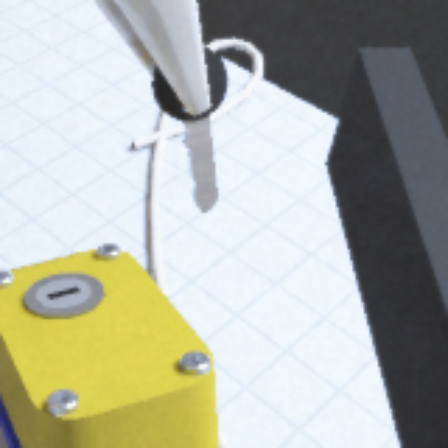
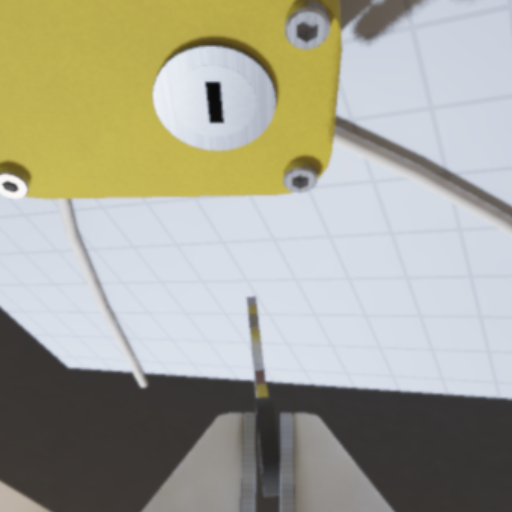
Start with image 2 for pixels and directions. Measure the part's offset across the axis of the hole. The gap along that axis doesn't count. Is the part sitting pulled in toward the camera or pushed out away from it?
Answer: Pushed out away from the camera, 40.0 mm.
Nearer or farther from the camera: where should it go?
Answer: nearer
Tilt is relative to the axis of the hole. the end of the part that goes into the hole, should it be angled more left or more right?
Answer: right
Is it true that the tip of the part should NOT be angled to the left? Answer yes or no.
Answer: yes
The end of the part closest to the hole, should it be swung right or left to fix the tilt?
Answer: It should be swung right.
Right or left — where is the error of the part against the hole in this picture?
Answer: Right
